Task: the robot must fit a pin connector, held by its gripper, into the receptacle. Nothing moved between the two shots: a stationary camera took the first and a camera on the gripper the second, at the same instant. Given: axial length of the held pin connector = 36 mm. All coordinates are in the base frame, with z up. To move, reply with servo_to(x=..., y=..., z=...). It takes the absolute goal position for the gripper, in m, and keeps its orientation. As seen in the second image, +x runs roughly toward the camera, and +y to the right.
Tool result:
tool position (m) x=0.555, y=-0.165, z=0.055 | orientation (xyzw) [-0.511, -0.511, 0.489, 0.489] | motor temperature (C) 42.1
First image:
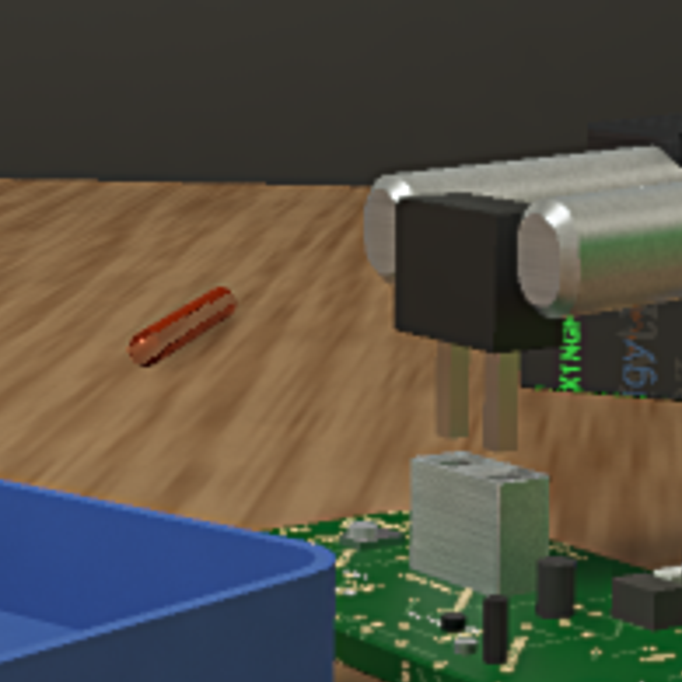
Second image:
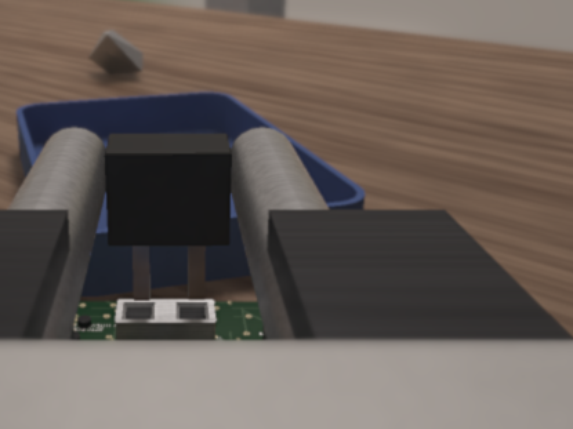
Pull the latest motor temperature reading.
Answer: 42.1 C
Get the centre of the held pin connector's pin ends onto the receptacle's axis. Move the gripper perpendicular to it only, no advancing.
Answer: servo_to(x=0.555, y=-0.166, z=0.055)
